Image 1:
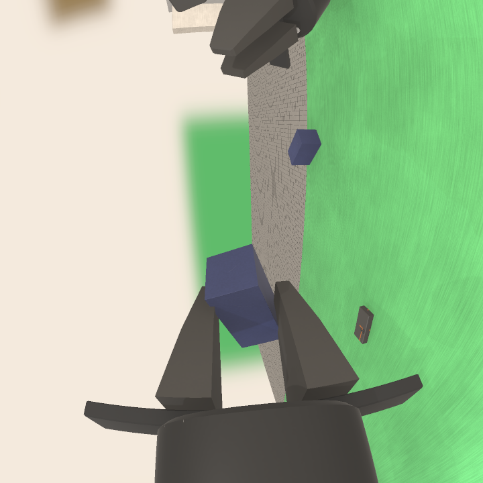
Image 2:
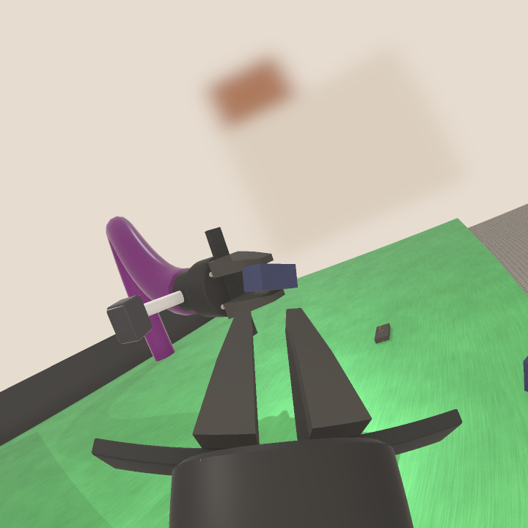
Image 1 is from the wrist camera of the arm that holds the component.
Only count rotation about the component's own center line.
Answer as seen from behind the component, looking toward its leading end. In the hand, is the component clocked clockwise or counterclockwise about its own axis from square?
counterclockwise
